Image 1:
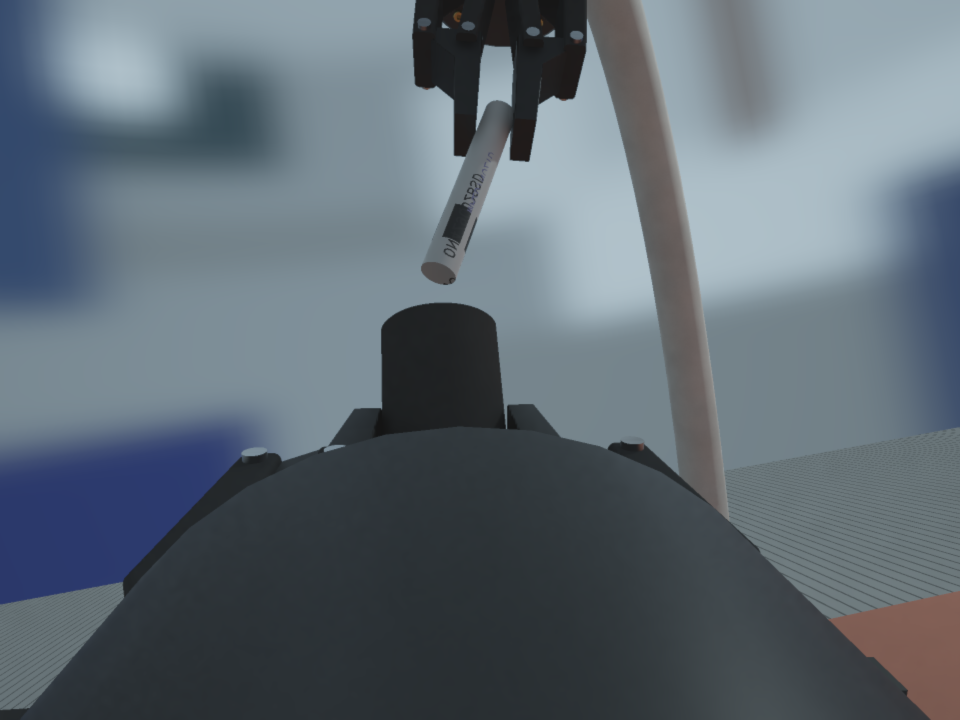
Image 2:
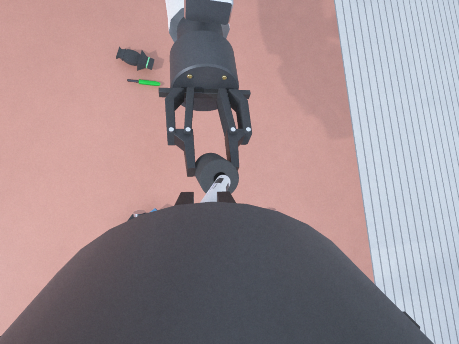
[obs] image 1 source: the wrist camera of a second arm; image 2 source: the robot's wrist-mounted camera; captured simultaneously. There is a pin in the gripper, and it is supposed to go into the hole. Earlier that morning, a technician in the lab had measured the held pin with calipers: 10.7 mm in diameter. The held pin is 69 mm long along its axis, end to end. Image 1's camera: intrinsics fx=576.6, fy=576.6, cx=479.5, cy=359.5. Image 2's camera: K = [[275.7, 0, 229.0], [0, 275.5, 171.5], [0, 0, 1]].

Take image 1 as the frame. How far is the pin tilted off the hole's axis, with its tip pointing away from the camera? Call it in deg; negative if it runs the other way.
-3
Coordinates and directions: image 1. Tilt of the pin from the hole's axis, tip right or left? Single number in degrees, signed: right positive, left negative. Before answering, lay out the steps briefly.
Tip at (438, 273)
50 mm back along its center line: (484, 153)
If it were straight, that would be at (430, 140)
The difference has a component of 53.4 px right
At about 3.06 px/mm, that's 53.4 / 3.06 = 17.5 mm
Its back end leans asin(17.5 / 50) = 20° that way, so its tip points left
Answer: -20
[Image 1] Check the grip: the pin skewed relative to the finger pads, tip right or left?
Left
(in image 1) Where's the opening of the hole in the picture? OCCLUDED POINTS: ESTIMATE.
(435, 329)
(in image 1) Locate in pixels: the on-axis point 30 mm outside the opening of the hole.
(431, 240)
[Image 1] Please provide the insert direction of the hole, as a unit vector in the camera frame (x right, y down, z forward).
[0.08, 0.92, -0.39]
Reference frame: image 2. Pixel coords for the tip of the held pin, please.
(223, 181)
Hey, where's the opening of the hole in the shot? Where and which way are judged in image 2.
(220, 179)
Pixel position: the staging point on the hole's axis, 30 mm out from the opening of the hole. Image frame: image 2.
(229, 188)
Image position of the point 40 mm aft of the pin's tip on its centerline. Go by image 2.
(213, 199)
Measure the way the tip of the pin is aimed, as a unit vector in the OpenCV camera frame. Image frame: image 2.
[0.13, -0.23, 0.97]
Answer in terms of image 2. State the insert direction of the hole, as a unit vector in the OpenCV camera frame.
[-0.22, -0.18, 0.96]
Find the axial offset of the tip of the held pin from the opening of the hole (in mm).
17.2 mm
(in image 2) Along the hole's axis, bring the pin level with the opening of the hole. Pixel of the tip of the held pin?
(219, 177)
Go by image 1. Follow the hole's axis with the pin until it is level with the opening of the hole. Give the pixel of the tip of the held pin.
(441, 326)
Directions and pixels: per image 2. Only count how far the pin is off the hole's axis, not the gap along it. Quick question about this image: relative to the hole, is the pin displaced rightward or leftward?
It's displaced leftward.
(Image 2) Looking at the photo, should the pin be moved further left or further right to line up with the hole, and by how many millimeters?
Further right, 1.5 mm
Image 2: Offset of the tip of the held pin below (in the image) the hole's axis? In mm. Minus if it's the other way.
-1.7
